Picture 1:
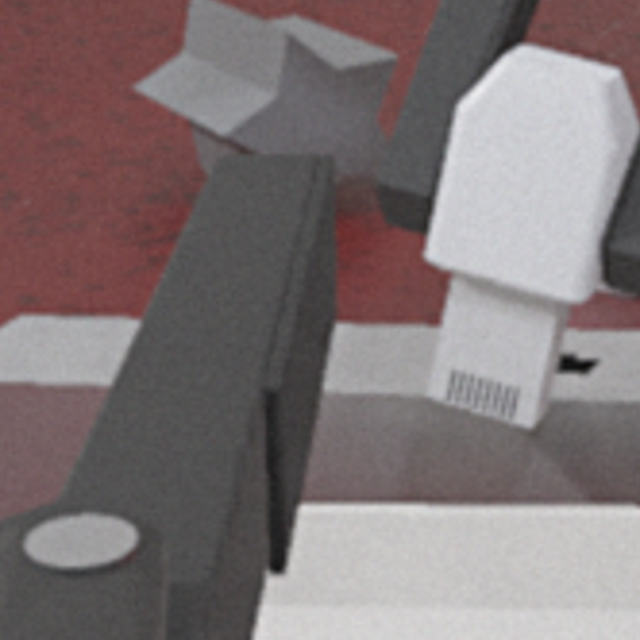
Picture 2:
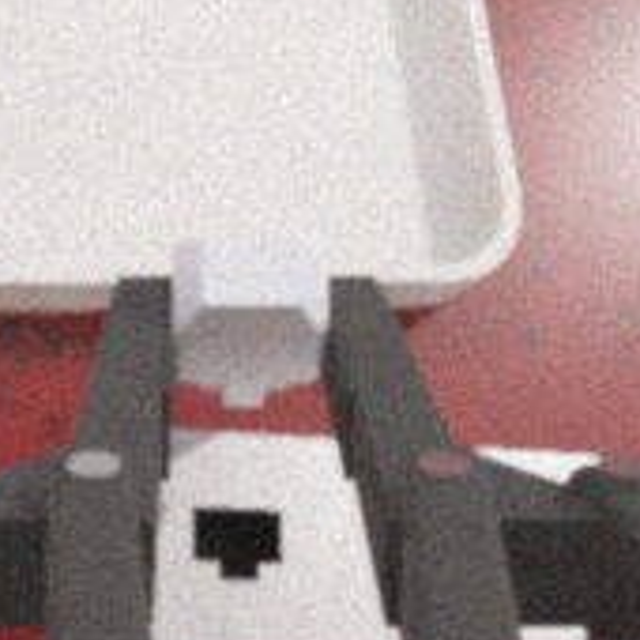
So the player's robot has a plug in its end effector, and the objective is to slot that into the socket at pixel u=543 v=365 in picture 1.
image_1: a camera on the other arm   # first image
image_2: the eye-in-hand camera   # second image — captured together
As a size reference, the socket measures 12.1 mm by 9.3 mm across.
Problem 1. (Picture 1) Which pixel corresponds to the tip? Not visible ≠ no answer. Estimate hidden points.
(486, 405)
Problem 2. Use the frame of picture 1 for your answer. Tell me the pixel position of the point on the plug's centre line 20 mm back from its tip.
(527, 226)
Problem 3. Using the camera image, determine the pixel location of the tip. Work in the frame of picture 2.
(242, 366)
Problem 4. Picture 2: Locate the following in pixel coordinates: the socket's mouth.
(237, 535)
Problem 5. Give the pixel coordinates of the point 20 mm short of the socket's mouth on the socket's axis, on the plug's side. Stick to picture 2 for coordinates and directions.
(286, 504)
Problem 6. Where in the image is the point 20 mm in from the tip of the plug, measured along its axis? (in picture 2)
(247, 320)
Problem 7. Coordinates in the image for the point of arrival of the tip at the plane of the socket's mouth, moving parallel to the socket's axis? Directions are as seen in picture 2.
(238, 369)
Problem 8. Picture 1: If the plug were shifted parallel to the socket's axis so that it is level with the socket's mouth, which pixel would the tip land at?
(487, 420)
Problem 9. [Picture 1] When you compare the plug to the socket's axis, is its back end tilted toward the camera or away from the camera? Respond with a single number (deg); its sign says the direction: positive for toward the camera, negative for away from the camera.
+3
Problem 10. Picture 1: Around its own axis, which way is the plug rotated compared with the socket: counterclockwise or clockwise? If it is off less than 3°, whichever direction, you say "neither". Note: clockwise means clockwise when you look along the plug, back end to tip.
neither
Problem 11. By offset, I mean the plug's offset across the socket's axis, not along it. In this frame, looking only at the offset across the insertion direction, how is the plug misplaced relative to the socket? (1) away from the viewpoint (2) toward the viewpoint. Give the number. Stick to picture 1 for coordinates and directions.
2
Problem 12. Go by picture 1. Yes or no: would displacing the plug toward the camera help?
No
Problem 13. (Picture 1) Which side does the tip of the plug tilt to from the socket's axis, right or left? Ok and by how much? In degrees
15° left
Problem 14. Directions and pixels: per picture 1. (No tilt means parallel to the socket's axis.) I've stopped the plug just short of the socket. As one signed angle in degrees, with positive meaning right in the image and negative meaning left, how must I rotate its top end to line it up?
-15°
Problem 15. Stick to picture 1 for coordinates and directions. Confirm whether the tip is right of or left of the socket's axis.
Left
